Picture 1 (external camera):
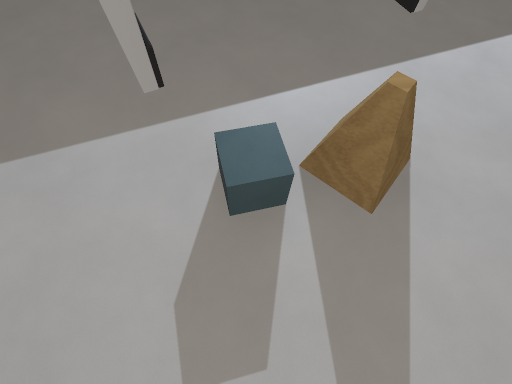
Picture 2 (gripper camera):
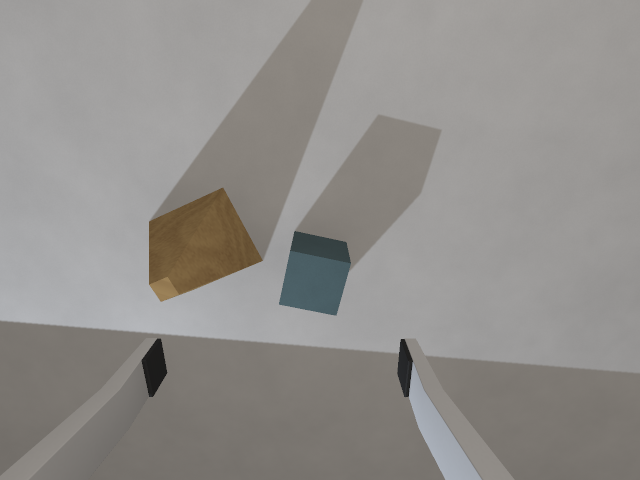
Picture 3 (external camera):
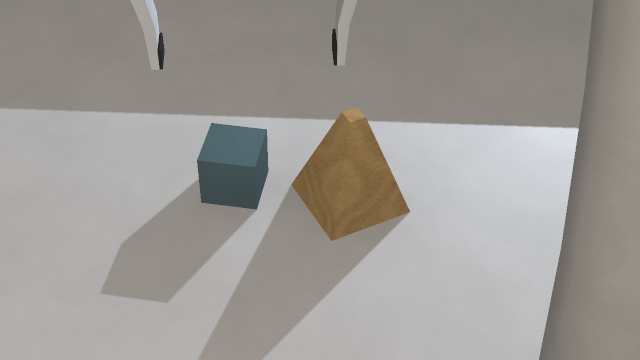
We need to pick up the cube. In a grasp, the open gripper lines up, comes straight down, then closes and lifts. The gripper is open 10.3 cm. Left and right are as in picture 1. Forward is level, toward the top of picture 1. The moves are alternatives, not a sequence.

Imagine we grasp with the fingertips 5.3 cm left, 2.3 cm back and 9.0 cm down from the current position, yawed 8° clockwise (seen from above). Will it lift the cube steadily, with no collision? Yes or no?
No

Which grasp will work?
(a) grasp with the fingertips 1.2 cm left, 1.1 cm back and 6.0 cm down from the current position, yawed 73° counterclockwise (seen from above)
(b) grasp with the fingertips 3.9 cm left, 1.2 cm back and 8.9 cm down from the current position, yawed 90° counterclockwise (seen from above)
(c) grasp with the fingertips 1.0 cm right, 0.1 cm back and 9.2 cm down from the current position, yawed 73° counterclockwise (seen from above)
(c)

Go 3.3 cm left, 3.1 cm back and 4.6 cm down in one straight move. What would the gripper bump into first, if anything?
Nothing

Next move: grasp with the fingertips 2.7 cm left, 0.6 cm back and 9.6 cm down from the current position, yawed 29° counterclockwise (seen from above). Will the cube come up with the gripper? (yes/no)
no

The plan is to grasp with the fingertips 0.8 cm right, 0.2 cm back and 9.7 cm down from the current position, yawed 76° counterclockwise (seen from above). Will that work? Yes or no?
Yes

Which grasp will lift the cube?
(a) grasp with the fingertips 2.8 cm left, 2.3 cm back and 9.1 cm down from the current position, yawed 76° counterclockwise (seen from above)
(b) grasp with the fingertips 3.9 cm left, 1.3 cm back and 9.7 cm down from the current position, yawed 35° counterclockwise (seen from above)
(a)
